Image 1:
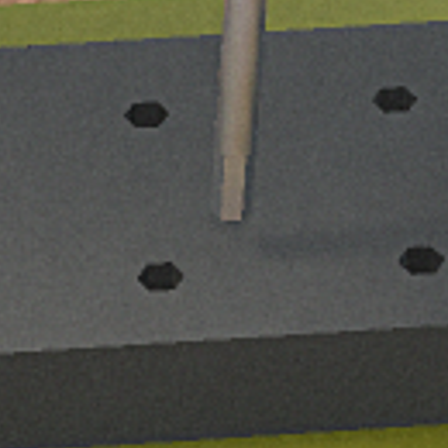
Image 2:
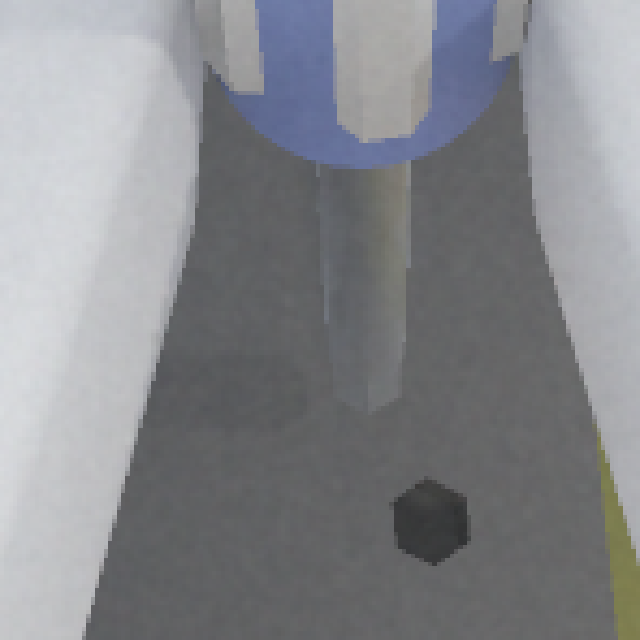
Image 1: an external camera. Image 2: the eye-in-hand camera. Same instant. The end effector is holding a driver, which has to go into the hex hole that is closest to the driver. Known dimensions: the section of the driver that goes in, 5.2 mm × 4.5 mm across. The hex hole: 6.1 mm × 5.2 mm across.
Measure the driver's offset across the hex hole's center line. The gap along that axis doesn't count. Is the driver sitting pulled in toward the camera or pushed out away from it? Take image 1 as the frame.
Pushed out away from the camera, 4.8 mm.
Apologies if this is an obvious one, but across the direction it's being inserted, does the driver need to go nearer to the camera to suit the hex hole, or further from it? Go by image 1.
nearer
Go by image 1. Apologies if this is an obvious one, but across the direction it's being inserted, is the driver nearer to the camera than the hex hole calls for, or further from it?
further
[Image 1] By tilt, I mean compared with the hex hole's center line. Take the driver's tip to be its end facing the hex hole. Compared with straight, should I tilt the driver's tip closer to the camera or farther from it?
Farther from the camera.
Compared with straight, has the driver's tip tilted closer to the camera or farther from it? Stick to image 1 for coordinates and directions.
Closer to the camera.
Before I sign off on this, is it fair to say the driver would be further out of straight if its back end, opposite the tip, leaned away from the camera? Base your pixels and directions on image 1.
Yes
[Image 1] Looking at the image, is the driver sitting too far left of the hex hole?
No
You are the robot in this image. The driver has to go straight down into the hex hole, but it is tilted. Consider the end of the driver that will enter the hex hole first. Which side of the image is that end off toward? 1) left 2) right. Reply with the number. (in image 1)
1
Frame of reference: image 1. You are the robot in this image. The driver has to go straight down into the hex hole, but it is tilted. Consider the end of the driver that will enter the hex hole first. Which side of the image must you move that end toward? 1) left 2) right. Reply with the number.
2
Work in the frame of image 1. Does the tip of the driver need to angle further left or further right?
Further right
